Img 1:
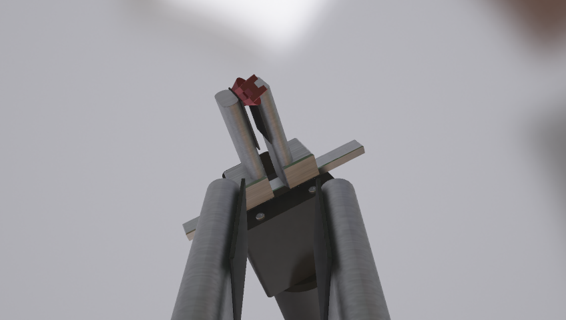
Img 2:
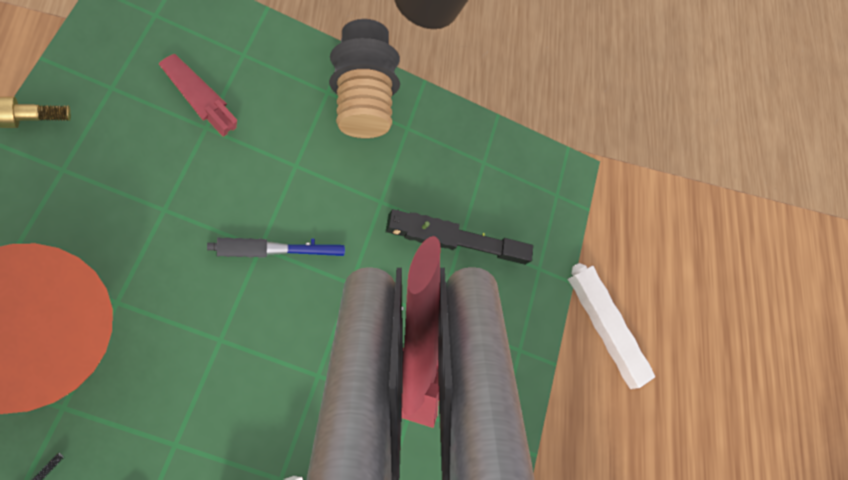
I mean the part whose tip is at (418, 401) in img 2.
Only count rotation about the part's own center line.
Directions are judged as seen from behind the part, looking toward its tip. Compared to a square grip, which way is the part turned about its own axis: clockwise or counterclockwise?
clockwise
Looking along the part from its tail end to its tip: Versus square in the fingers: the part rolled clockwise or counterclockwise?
clockwise
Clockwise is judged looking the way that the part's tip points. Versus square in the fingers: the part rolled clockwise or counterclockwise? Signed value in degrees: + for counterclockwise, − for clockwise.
-17.6
